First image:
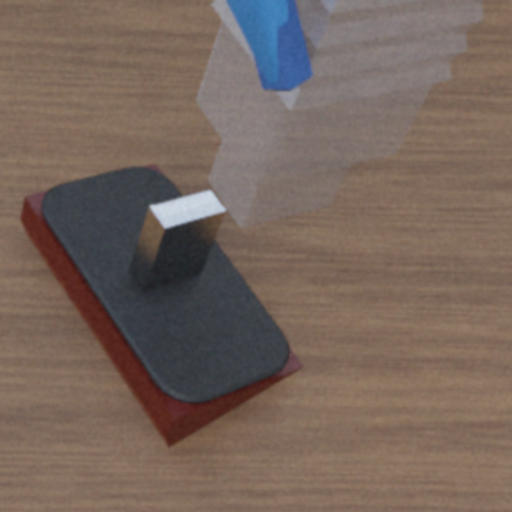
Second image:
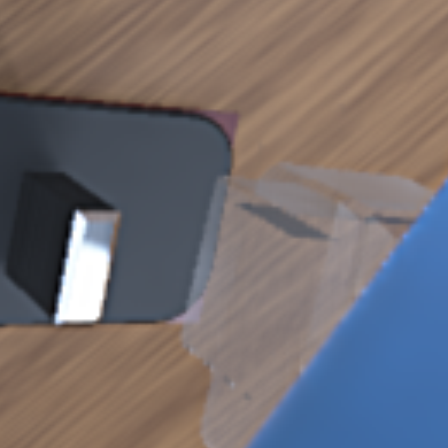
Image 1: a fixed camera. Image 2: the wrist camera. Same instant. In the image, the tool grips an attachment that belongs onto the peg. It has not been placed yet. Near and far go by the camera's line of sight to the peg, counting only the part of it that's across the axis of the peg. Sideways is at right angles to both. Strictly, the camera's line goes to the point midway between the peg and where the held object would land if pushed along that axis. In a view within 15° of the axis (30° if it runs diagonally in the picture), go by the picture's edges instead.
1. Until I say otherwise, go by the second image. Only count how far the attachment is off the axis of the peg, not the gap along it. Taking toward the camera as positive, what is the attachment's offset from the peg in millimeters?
-9.7 mm

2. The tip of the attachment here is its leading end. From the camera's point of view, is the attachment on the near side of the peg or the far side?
The far side.
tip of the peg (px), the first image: (189, 204)
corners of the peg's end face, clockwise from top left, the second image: (86, 221), (114, 222), (96, 317), (67, 318)
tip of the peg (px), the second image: (91, 270)
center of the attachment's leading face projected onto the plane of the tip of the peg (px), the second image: (190, 228)
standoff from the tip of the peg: 17.6 mm
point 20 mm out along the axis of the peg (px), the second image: (144, 313)

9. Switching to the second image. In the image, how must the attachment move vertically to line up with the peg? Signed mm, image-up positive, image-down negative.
-13.9 mm

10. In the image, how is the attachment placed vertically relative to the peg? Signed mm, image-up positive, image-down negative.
+13.9 mm

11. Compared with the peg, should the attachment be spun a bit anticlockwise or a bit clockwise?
anticlockwise

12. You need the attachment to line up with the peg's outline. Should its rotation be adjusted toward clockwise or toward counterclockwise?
It should be adjusted toward counterclockwise.
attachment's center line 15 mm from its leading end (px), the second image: (291, 295)
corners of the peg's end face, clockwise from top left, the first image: (157, 204), (210, 190), (220, 204), (168, 219)
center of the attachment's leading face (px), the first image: (270, 192)
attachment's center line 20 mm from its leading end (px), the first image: (298, 127)
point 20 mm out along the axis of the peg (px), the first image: (211, 143)
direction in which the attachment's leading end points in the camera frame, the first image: [-0.32, 0.54, 0.78]
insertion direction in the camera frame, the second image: [-0.59, -0.15, 0.79]
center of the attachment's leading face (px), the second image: (241, 262)

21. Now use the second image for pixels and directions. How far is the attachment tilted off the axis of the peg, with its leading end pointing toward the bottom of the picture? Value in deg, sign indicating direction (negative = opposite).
0
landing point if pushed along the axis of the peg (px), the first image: (248, 244)

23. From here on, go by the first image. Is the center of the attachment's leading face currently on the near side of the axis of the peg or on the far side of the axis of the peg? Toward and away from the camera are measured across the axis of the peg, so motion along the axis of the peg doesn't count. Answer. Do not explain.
near side
